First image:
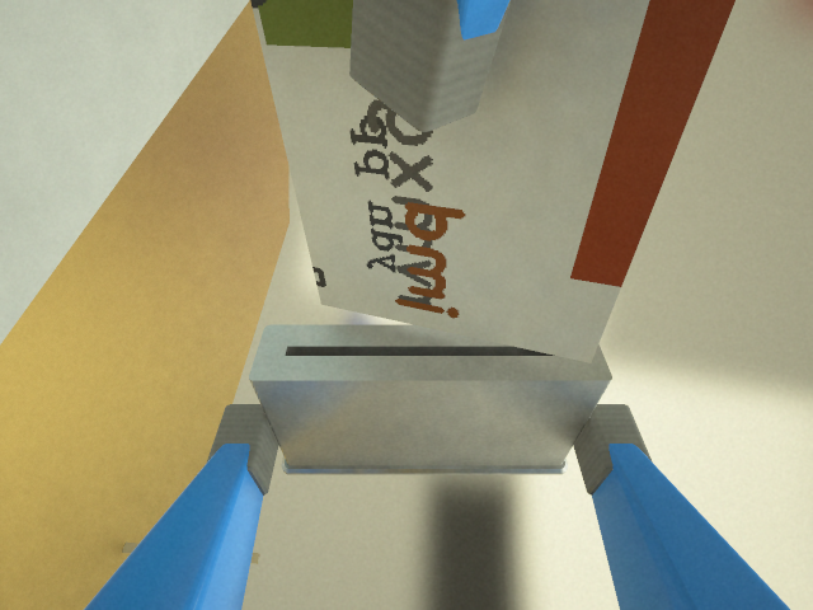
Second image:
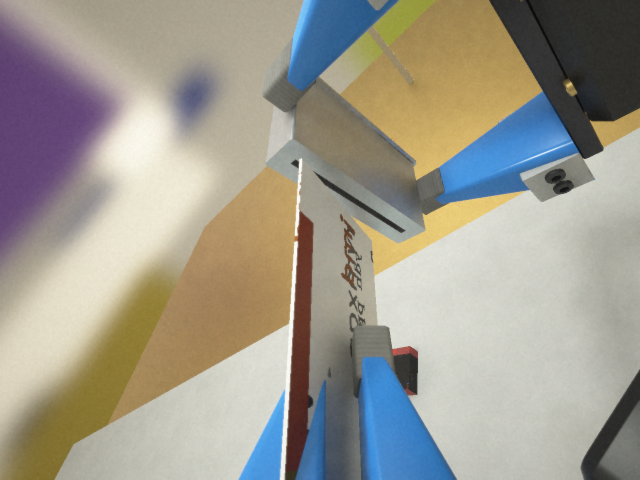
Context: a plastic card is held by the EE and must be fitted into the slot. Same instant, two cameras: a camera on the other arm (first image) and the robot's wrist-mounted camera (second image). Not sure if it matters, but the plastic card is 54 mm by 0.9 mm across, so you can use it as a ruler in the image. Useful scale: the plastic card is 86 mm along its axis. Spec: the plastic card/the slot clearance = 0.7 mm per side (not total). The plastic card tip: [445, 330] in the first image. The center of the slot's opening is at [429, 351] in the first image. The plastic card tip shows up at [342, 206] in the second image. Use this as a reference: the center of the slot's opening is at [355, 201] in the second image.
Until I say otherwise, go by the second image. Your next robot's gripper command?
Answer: Tilt the plastic card's back end 3° towards the camera, pivoting on its leading end. Turn it 19° counterclockwise, as seen from its back end. Move the plastic card 4.8 mm right. Then slide it straight in.

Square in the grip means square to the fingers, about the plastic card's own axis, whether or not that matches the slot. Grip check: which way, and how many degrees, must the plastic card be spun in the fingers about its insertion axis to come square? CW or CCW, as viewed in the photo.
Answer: CW 28°

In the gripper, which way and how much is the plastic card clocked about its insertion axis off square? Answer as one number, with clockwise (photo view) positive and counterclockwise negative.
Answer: -28°

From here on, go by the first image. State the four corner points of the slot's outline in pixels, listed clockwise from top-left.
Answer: [287, 346], [570, 346], [574, 356], [285, 356]

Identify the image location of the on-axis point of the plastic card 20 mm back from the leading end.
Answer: [448, 245]

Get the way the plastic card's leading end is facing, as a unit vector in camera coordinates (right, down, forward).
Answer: [0.04, 0.74, 0.67]

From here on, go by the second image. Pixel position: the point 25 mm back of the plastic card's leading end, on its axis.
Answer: [343, 273]

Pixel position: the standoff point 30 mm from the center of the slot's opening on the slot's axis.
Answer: [360, 279]

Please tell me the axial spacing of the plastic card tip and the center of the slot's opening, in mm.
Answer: 2.0

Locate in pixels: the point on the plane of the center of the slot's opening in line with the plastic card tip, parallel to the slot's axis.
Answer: [341, 202]

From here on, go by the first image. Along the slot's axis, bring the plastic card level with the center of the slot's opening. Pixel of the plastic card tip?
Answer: [444, 337]

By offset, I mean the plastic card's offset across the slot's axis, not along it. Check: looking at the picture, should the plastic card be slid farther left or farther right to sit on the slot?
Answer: Farther left

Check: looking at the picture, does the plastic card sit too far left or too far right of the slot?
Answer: Too far right
